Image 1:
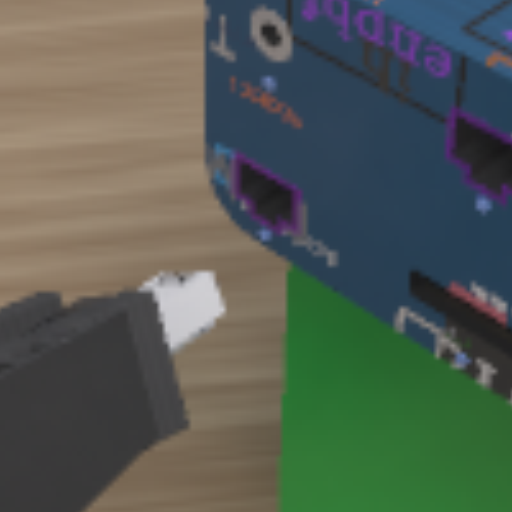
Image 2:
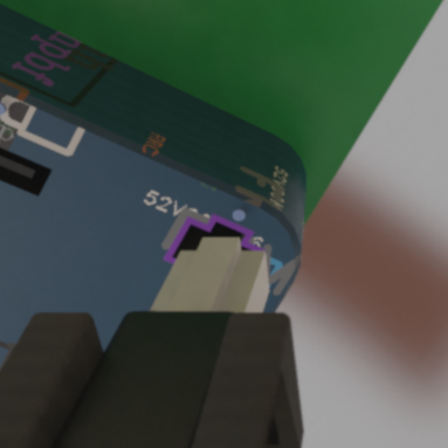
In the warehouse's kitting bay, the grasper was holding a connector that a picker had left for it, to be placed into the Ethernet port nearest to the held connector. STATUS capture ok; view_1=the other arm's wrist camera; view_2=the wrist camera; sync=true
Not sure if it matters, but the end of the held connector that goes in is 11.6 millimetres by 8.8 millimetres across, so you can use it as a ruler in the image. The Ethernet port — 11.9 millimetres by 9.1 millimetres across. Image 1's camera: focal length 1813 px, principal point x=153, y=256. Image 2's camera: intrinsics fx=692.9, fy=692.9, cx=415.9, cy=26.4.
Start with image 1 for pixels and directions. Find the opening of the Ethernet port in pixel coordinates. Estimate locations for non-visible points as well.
x=266, y=192
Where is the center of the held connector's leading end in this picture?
x=192, y=292
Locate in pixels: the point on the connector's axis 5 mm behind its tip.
x=171, y=306
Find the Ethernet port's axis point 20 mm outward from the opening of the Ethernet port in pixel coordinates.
x=173, y=254
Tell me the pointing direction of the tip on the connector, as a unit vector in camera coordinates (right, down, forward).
[0.66, -0.42, 0.63]
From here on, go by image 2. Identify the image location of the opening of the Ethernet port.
x=215, y=254
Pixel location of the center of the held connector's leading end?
x=226, y=269
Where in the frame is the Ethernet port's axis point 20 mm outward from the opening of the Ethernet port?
x=191, y=342
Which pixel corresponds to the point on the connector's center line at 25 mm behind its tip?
x=160, y=430
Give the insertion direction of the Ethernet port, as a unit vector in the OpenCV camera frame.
[-0.11, -0.29, 0.95]
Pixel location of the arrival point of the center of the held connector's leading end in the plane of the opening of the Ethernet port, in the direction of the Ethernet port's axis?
x=241, y=206
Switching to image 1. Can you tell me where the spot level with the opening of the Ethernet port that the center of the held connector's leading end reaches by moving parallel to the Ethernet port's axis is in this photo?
x=266, y=241
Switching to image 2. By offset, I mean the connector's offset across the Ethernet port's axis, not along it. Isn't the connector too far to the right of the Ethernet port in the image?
Yes
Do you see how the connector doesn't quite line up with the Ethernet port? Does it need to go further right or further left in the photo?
It needs to go further left.
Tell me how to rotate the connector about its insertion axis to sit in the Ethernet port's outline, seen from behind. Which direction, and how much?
Clockwise, 32 degrees
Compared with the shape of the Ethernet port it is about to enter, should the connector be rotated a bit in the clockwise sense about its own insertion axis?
Yes
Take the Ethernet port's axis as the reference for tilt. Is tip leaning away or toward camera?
toward
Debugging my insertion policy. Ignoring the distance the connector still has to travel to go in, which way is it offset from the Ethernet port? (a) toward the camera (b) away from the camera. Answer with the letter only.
a
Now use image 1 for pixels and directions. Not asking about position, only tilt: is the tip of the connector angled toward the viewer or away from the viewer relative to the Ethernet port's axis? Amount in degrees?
away, 8°
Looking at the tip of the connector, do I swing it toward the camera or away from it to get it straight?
Toward
